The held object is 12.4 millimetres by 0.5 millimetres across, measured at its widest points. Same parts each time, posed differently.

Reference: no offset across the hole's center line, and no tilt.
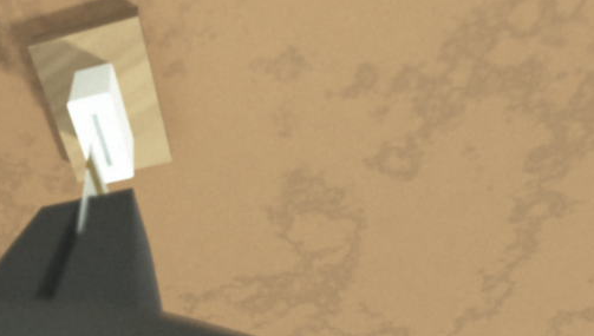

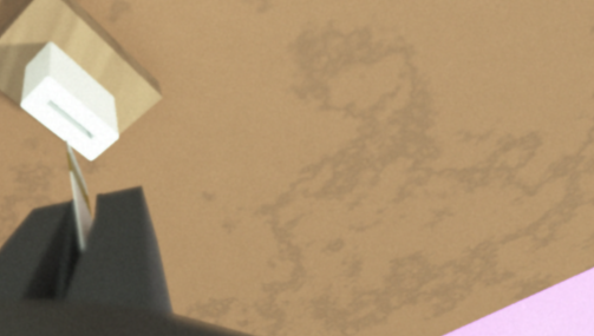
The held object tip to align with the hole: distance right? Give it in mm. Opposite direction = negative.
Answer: -1

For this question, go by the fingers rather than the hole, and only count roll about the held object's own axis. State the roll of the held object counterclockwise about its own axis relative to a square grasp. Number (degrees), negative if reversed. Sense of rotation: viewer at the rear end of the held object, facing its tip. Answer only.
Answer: 0

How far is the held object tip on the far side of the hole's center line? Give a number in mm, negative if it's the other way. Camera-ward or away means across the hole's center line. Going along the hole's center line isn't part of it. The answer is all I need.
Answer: 1

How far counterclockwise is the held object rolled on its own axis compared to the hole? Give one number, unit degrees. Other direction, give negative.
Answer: -29

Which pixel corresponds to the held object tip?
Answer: (75, 163)

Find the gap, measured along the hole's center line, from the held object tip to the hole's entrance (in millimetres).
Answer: 14 mm

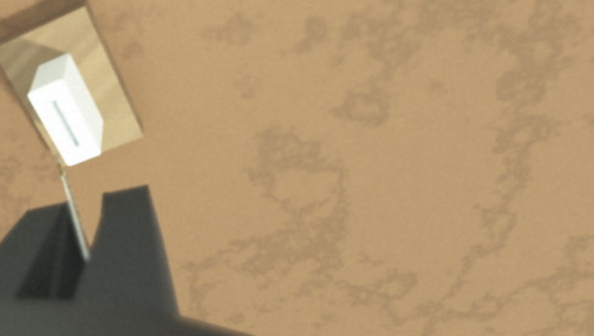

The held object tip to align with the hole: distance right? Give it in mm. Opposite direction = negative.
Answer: -2

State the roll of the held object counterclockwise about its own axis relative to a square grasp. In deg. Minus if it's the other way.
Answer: 0

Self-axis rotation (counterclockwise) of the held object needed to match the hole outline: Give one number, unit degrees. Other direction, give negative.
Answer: 9

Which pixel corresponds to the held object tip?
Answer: (65, 179)

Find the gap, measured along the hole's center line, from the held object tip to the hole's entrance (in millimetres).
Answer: 24 mm
